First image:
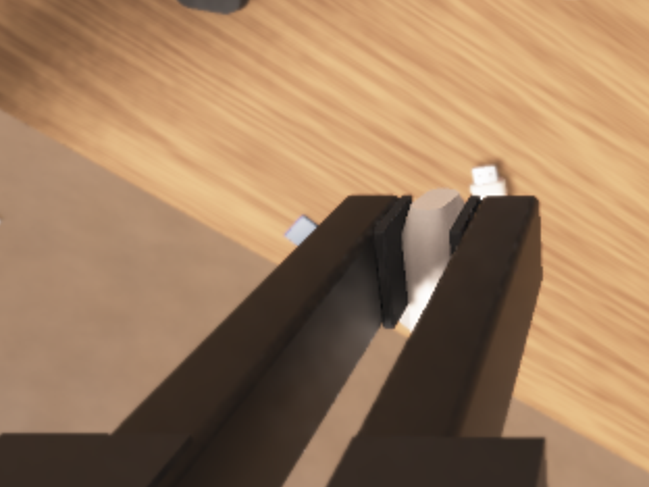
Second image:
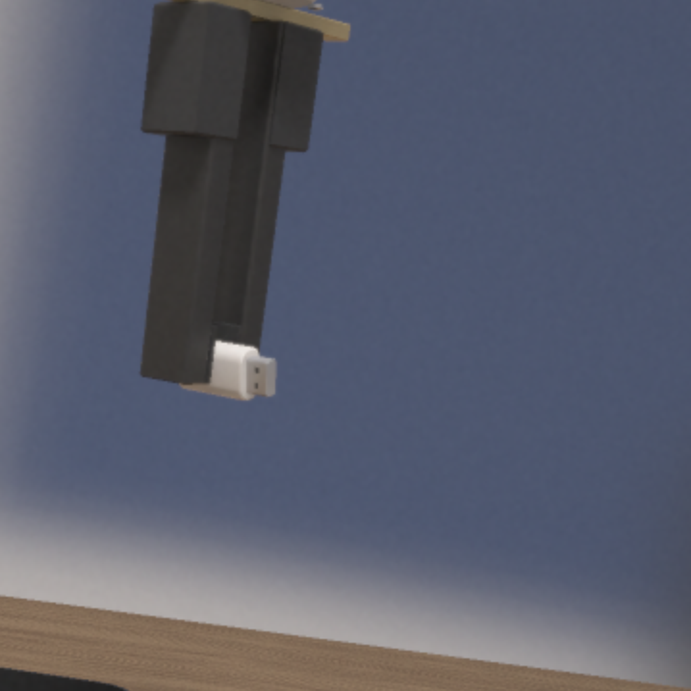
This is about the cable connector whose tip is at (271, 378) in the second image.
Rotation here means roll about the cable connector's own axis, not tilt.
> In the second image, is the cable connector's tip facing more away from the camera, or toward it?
toward

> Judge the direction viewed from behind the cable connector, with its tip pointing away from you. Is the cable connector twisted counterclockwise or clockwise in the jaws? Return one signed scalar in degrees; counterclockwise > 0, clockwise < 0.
-11
